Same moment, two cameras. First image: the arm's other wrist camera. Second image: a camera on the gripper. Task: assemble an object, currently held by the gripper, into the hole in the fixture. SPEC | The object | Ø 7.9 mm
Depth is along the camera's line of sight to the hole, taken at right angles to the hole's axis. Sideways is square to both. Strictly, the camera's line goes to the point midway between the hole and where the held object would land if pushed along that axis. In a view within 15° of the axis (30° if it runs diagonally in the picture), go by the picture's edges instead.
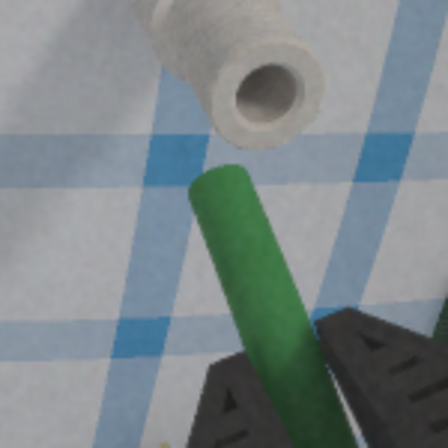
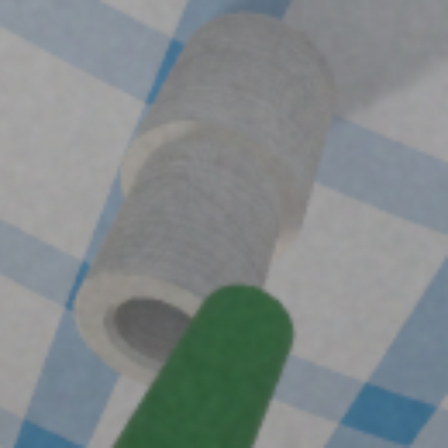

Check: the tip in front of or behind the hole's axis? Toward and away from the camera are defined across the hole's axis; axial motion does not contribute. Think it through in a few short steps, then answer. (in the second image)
The second image: tip at x=245, y=327, hole at x=156, y=336
The first image: tip at x=218, y=185, hole at x=268, y=97
Let g be the gap along the axis, d the offset away from the second image's camera, and s the offset to the right in the second image
s ≈ 6.7 mm
In the second image it looks -3.5 mm out along the axis: 0.74 g + 0.67 d - 0.03 s = -3.5
In the first image it looks 5.2 mm out along the axis: 0.59 g - 0.65 d - 0.48 s = 5.2
Solving: g = 4.0 mm, d = -9.3 mm
Answer: in front
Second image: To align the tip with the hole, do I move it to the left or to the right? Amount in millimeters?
left, 6.7 mm
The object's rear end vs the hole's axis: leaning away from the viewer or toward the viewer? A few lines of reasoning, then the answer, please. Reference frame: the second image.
Tip at x=245, y=327
10 mm back along its center line: x=218, y=381
If it were straight, that would be at x=219, y=414
The difference has a component of 25.9 px toward the viewer
At about 8.17 px/mm, that's 25.9 / 8.17 = 3.2 mm
Its rear end leans asin(3.2 / 10) = 19° that way, so its tip points away from the viewer
Answer: toward
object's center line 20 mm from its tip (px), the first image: x=273, y=326
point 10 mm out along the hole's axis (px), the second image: x=125, y=415
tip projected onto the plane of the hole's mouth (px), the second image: x=254, y=297
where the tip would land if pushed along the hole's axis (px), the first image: x=209, y=167
